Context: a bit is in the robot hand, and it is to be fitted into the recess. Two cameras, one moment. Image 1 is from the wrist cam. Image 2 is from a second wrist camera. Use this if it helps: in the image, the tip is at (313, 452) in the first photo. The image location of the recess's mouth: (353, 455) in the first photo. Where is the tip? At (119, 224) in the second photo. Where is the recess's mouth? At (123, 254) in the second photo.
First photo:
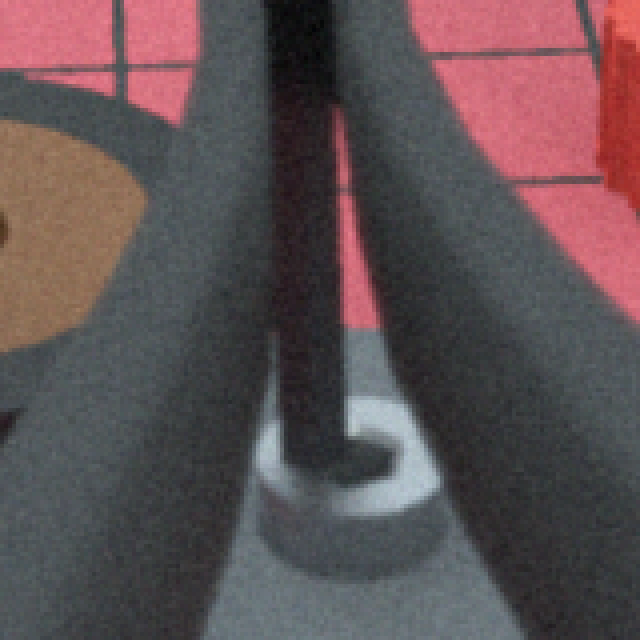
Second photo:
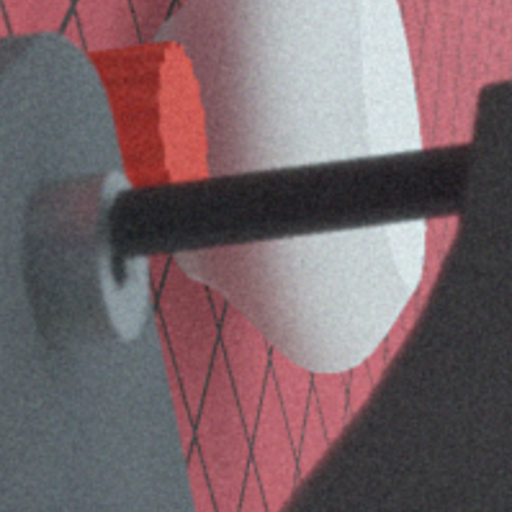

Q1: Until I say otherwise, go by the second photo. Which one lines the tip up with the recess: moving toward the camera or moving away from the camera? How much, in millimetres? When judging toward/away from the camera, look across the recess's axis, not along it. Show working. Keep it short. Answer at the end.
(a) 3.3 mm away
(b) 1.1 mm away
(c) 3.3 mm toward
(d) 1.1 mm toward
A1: The second photo: tip at (119, 224), recess at (123, 254)
The first photo: tip at (313, 452), recess at (353, 455)
Let g be the gap along the axis, d the offset away from the second photo's camera, and s the offset downward in the second photo
s ≈ -2.0 mm
In the second photo it looks -0.1 mm out along the axis: 0.96 g + 0.28 d = -0.1
In the first photo it looks -2.3 mm across the axis (right is positive): 0.47 d + 0.88 s = -2.3
Solving: g = 0.2 mm, d = -1.1 mm
=> b

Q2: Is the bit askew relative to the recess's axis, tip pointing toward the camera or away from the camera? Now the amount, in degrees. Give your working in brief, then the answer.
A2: If it were straight, the bit would be seen about 73° from end-on
It's seen about 70° from end-on
Its tail end leans 73 - 70 = 3° toward the camera, so its tip points away from the camera
=> Away, 3 deg

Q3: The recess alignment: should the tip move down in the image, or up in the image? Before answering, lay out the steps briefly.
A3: Tip at (119, 224), recess at (123, 254)
Gap along the axis ≈ 0.3 mm
Pushed straight in, it lands at (115, 225)
Its miss has a component of 30.3 px up in the image
Scale that way ≈ 15.32 px/mm
Offset = 30.3 / 15.32 = 2.0 mm
=> Down

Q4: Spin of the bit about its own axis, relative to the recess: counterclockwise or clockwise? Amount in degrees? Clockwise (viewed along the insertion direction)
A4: Counterclockwise, 11 deg
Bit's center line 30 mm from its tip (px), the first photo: (295, 13)
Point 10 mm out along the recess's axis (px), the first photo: (354, 312)
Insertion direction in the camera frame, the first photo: [0.00, 0.86, 0.51]
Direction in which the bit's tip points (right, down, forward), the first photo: [0.03, 0.83, 0.56]
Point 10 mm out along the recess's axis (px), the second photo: (272, 235)
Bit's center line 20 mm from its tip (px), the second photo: (416, 185)
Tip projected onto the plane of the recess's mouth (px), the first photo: (314, 455)
